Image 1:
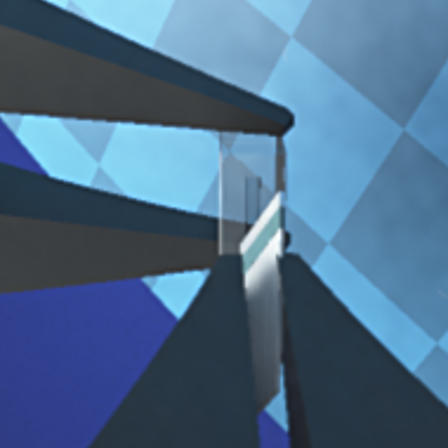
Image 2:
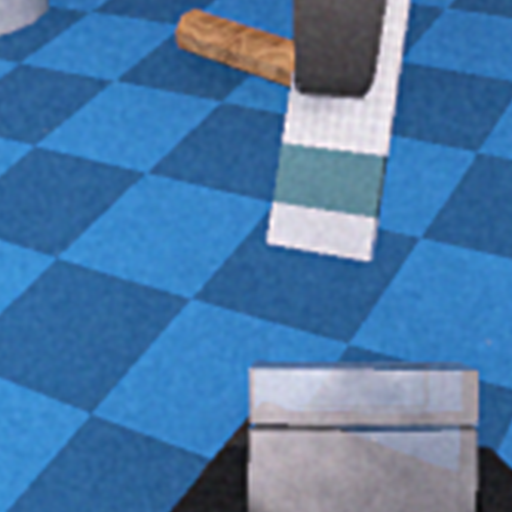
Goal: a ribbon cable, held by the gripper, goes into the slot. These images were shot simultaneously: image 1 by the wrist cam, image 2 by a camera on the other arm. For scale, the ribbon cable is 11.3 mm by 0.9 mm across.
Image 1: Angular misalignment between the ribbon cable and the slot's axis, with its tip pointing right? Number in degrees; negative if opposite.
+5.8
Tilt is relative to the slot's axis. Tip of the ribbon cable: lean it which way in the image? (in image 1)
Left
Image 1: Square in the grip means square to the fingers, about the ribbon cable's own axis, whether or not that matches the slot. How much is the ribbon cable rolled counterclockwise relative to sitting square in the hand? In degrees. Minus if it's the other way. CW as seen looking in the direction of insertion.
-29.7
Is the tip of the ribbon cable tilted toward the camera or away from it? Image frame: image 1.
toward
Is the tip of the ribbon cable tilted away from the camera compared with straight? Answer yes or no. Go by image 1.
no
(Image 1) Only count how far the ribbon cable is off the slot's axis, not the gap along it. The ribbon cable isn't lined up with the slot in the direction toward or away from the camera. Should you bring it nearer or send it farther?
Farther
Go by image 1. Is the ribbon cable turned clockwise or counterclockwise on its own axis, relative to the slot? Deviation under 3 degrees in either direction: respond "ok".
clockwise
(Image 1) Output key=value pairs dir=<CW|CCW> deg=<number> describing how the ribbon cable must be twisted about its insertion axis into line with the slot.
dir=CCW deg=30.0
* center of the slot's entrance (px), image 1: [253, 214]
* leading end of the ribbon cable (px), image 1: [262, 219]
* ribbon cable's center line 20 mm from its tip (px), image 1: [257, 302]
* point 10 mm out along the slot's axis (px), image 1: [256, 242]
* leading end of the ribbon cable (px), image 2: [318, 251]
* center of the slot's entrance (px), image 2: [361, 365]
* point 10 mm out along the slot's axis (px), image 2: [362, 261]
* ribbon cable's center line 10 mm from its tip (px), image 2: [334, 148]
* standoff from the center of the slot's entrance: 11 mm
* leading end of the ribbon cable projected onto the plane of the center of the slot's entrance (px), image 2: [317, 364]
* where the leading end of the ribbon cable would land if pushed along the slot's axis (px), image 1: [258, 190]
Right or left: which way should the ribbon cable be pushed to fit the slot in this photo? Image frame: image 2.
It should be pushed to the right.
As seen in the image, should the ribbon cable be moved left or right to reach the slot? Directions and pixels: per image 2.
Right
